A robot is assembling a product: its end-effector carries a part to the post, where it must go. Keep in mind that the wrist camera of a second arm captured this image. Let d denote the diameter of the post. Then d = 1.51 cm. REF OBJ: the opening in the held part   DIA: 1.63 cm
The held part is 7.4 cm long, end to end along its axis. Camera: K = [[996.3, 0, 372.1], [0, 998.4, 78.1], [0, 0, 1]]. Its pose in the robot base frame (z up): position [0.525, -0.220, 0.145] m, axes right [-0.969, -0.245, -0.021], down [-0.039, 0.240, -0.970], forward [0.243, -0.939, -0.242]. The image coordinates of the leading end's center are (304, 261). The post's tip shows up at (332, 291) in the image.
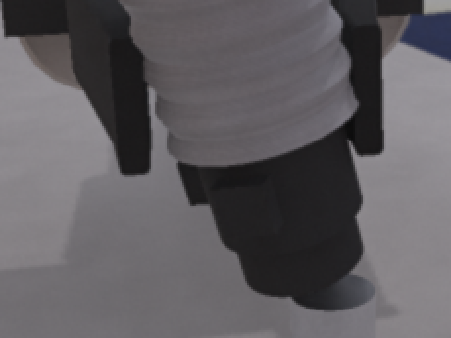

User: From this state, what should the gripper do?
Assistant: Tilt the part's back end 11.8° right and 6.7° to the far side, pivoting on its leading end. Shift the part 4.8 mm right and 3.5 mm to the near side. Then push it straight on.

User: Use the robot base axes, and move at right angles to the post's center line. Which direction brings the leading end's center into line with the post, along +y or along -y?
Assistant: +y

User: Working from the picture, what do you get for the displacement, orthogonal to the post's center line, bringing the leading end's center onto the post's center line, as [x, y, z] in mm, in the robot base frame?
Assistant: [-5.7, 1.8, 0.0]

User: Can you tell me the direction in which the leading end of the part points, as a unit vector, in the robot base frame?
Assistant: [-0.16, -0.17, -0.97]

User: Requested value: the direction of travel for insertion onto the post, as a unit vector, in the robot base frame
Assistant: [0.00, 0.00, -1.00]

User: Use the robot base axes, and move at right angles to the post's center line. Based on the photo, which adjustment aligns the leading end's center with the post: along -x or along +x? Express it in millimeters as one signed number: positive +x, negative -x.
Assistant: -5.7
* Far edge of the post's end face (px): (331, 273)
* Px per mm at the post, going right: 5.6
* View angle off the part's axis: 60.0°
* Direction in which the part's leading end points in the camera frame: [0.22, 0.91, 0.36]
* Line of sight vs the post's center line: 64.0°
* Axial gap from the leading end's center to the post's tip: 4.3 mm
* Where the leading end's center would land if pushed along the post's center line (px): (305, 283)
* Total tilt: 13.5°
